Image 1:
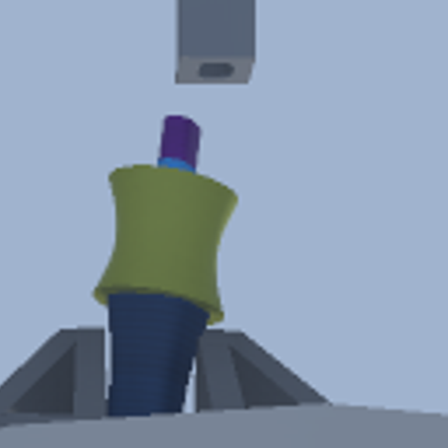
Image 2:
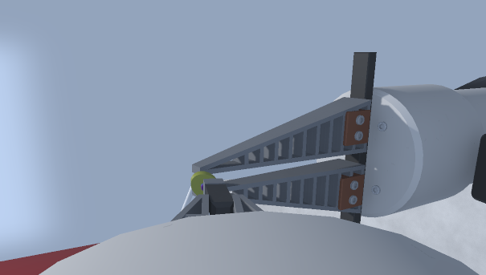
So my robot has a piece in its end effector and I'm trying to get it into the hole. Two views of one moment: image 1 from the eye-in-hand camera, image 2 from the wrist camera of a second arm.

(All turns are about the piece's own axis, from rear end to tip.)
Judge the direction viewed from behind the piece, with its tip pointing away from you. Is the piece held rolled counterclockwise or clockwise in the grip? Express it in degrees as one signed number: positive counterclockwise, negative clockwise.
27
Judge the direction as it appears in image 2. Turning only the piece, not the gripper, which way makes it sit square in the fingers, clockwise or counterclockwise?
Counterclockwise
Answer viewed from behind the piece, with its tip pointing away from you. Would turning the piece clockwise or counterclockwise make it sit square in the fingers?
Clockwise
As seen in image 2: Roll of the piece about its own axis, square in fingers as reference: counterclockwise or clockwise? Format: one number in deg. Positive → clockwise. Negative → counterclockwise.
27
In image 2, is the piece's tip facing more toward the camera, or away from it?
Toward
